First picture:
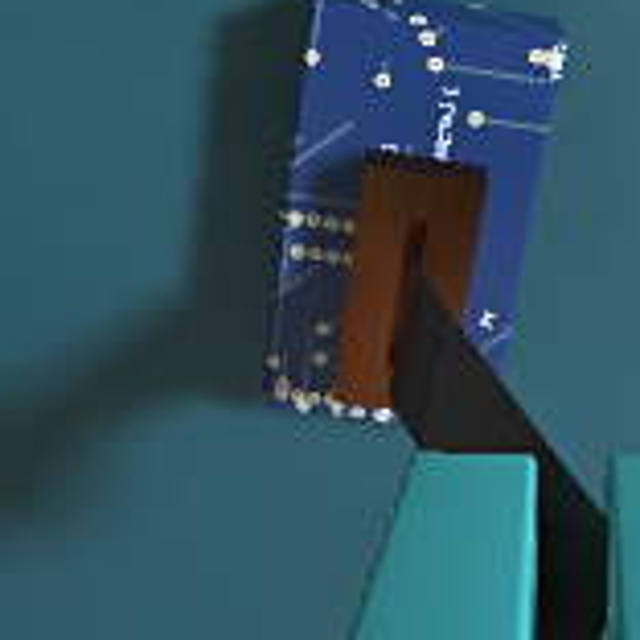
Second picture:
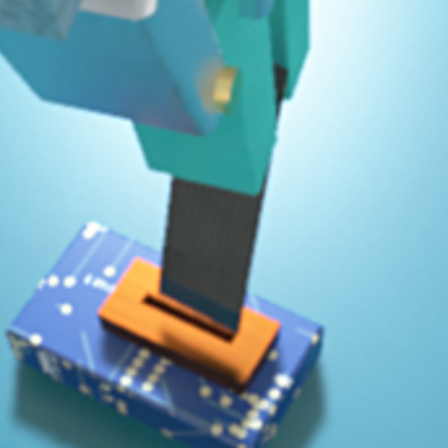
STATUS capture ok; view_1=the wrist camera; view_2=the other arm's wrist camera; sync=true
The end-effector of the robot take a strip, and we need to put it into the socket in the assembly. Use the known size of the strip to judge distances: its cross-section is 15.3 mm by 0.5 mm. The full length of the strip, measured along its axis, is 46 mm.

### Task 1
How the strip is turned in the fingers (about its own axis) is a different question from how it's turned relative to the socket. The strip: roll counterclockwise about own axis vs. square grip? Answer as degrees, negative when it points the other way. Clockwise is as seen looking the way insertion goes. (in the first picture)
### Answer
-14
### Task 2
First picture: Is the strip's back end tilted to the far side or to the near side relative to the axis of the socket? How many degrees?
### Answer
Far side, 3 degrees
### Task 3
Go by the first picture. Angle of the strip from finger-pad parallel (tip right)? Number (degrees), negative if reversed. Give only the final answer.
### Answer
-25
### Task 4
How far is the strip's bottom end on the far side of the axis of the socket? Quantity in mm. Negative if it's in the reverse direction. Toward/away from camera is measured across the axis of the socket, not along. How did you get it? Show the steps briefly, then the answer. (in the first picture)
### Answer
The first picture: tip at (401, 331), socket at (407, 297)
The second picture: tip at (197, 313), socket at (188, 318)
Let g be the gap along the axis, d the offset away from the first picture's camera, and s the offset to the right in the first picture
s ≈ -0.6 mm
In the first picture it looks 3.4 mm out along the axis: 0.45 g + 0.9 d = 3.4
In the second picture it looks 0.6 mm out along the axis: 0.54 g - 0.38 d + 0.75 s = 0.6
Solving: g = 3.4 mm, d = 2.1 mm
=> 2.1
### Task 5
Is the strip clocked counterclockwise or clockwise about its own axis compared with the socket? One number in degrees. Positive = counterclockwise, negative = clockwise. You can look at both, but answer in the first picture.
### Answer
-2
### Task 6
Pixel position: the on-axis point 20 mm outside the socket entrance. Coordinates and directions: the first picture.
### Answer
(409, 397)
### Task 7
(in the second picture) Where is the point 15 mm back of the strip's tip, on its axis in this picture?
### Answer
(209, 237)
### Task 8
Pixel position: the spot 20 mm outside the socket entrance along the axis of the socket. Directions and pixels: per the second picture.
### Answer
(180, 244)
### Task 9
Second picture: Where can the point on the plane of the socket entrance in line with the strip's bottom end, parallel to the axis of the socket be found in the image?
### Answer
(198, 324)
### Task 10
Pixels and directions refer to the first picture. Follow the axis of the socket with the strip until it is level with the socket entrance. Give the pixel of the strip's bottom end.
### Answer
(401, 315)
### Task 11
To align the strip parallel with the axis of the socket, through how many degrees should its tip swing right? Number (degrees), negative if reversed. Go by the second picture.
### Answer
10
